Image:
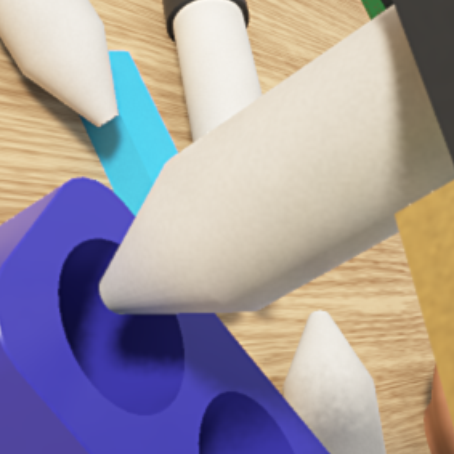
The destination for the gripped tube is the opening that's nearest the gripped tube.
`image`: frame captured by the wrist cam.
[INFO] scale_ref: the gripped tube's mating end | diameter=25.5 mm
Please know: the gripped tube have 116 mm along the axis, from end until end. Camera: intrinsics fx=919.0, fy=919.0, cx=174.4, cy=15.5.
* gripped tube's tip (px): (114, 294)
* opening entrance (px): (124, 322)
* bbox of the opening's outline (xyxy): [58, 238, 184, 414]
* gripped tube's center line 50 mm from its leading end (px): (364, 139)
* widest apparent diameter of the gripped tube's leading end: 41 px
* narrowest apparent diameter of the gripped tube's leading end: 25 px
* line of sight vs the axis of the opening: 53°
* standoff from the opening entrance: 0.3 mm
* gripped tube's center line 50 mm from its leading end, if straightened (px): (373, 148)
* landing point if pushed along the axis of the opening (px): (113, 295)

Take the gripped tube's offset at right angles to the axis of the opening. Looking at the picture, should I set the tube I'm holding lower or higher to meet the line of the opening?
lower

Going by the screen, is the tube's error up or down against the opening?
The error is up on the screen.

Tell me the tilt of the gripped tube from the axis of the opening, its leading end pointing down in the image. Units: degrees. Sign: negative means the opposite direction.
+2

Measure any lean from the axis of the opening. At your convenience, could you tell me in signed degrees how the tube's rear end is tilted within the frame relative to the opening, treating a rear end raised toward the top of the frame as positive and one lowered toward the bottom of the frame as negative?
+2°

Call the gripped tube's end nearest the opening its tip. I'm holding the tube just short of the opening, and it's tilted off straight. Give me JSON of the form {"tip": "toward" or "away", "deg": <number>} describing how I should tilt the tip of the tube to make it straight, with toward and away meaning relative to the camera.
{"tip": "toward", "deg": 2}

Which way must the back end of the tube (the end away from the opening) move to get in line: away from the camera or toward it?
Away from the camera
